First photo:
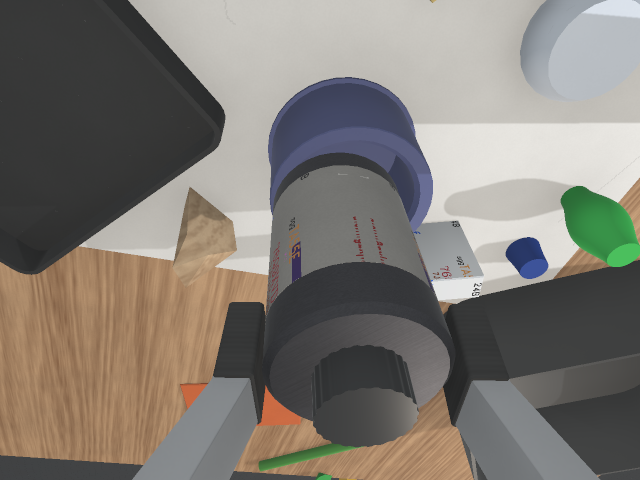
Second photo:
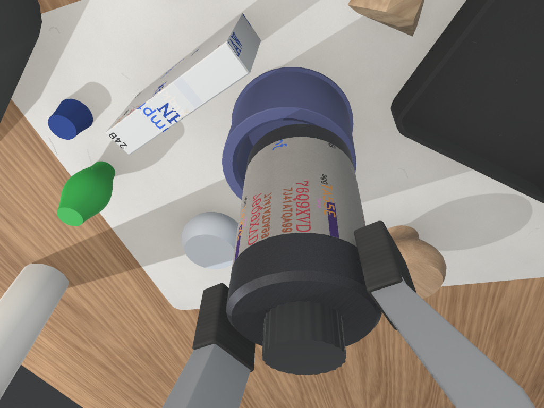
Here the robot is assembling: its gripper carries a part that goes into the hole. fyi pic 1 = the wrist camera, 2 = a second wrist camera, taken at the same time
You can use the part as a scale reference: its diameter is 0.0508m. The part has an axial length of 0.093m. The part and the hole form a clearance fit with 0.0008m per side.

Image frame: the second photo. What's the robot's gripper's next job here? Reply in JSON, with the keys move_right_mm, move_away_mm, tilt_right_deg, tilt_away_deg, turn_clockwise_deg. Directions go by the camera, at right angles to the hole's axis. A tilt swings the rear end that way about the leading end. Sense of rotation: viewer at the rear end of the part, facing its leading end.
{"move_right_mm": -5.4, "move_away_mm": 3.9, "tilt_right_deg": -3, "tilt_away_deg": -3, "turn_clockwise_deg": 0}
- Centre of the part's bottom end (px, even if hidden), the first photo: (336, 207)
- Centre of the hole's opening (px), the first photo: (351, 202)
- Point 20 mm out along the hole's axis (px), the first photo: (357, 233)
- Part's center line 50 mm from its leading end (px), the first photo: (348, 293)
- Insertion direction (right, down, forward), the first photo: [-0.06, -0.65, 0.76]
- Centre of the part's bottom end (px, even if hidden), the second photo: (299, 167)
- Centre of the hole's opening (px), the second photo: (288, 169)
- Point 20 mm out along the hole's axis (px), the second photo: (285, 194)
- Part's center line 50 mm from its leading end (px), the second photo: (301, 247)
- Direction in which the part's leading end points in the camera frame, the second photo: [0.04, -0.69, 0.72]
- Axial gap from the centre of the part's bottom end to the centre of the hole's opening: 2.9 mm
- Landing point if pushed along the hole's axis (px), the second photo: (299, 163)
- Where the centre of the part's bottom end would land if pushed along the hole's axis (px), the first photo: (335, 203)
